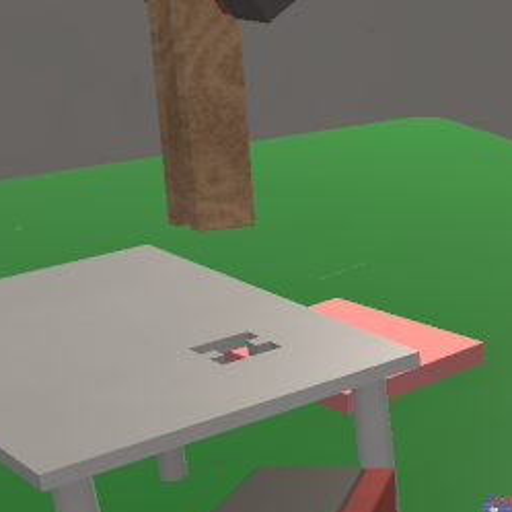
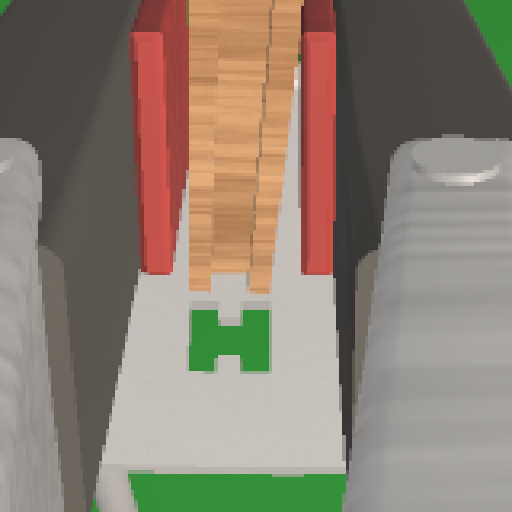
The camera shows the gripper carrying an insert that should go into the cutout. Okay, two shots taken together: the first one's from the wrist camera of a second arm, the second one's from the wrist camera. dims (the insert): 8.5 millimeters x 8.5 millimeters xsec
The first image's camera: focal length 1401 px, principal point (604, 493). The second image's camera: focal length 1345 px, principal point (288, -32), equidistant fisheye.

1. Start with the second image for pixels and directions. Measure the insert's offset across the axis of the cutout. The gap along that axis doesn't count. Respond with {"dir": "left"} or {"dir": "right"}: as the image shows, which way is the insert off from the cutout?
{"dir": "right"}
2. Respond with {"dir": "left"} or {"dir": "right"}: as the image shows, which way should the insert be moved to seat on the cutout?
{"dir": "left"}
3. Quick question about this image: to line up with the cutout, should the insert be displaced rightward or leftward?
It should be displaced leftward.
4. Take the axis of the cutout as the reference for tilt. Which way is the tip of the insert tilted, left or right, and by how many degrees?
Left, 3 degrees
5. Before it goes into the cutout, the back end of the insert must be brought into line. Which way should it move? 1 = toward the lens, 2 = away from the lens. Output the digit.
2
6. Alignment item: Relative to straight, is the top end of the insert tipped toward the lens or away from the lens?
The top end is tipped 7° toward the lens.
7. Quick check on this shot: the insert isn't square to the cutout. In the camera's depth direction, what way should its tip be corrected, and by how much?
Toward the camera, 7°
